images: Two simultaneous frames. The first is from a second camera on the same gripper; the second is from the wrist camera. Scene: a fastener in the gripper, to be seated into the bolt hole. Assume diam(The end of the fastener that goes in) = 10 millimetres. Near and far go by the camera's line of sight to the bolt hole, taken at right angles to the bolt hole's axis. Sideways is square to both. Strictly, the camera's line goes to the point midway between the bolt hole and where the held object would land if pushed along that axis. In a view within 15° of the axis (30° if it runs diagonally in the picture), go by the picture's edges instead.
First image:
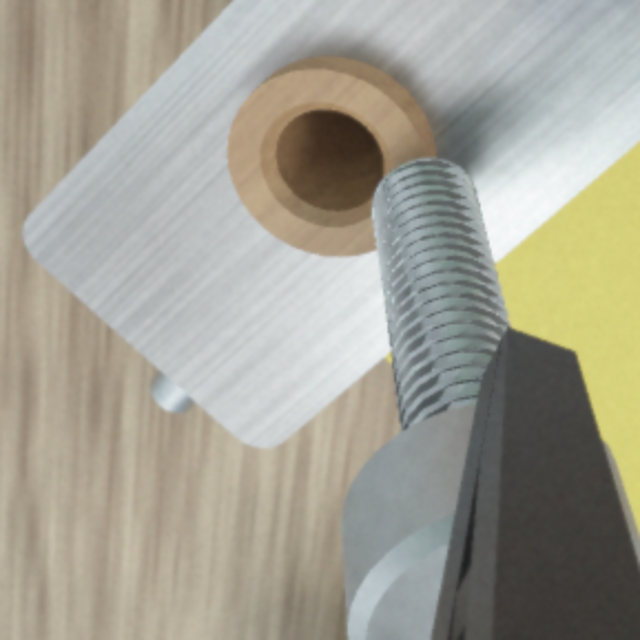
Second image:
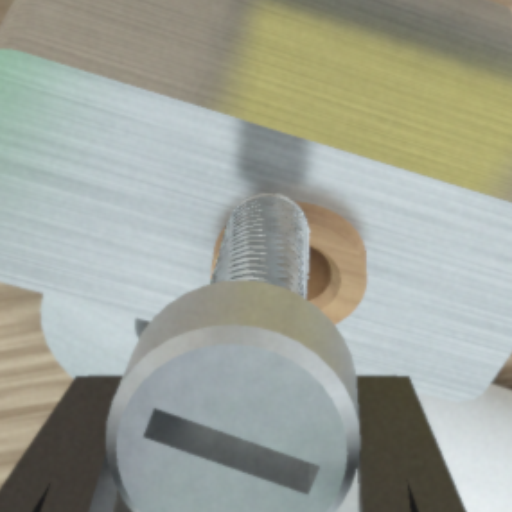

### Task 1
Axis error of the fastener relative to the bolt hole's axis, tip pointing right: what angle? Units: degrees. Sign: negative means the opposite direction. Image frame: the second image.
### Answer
1
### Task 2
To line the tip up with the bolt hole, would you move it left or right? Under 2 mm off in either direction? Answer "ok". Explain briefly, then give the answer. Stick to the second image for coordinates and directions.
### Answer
Tip at (268, 230), bolt hole at (288, 280)
Gap along the axis ≈ 1.8 mm
Pushed straight in, it lands at (268, 220)
Its miss has a component of 23.7 px left
Scale that way ≈ 8.14 px/mm
Offset = 23.7 / 8.14 = 2.9 mm
Answer: Right
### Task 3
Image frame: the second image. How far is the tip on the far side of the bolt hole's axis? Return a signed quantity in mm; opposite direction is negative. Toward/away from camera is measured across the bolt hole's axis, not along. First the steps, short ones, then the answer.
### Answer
The second image: tip at (268, 230), bolt hole at (288, 280)
The first image: tip at (424, 199), bolt hole at (326, 165)
Let g be the gap along the axis, d the offset away from the second image's camera, and s the offset to the right in the second image
s ≈ -2.9 mm
In the second image it looks -5.7 mm out along the axis: 0.7 g + 0.71 d + 0.01 s = -5.7
In the first image it looks 9.2 mm across the axis (right is positive): -0.99 d + 0.16 s = 9.2
Solving: g = 1.8 mm, d = -9.8 mm
Answer: -9.8
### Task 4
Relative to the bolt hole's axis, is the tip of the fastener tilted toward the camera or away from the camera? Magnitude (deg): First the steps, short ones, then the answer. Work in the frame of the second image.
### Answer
If it were straight, the fastener would be seen about 42° from end-on
It's seen about 21° from end-on
Its back end leans 42 - 21 = 21° toward the camera, so its tip points away from the camera
Answer: 21 degrees away
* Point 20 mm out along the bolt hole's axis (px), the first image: (247, 269)
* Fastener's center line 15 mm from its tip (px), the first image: (444, 301)
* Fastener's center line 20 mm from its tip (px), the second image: (256, 301)
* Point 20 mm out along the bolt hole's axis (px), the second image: (282, 413)
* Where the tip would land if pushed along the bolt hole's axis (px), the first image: (429, 191)
